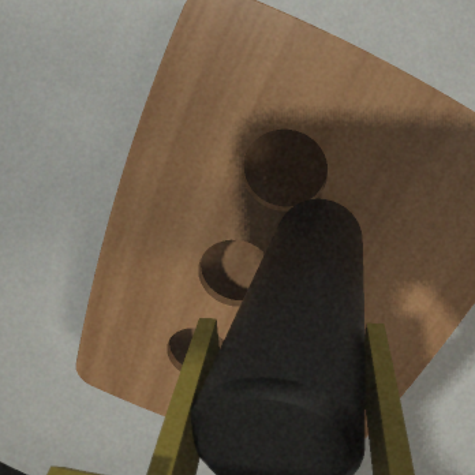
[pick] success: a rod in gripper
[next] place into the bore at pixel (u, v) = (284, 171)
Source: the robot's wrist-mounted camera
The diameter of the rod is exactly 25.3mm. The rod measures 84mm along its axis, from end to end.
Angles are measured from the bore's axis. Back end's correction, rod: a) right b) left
a

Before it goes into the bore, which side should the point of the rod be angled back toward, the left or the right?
It should be angled back toward the left.

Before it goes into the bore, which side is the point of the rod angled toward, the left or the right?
It's angled toward the right.

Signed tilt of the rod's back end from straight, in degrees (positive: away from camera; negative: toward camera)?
-4°

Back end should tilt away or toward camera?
away

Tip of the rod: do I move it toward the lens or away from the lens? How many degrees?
Toward the lens, 4°

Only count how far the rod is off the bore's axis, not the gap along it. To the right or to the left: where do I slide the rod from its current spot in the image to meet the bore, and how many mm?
To the left, 11.5 mm

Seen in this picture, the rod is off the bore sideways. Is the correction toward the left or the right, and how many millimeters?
Toward the left, 11.5 mm

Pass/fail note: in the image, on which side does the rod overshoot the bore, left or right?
Right

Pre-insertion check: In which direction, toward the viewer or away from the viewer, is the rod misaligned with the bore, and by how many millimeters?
Away from the viewer, 17.6 mm

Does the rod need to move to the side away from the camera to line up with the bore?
No

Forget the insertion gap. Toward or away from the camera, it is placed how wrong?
Too far away from the camera
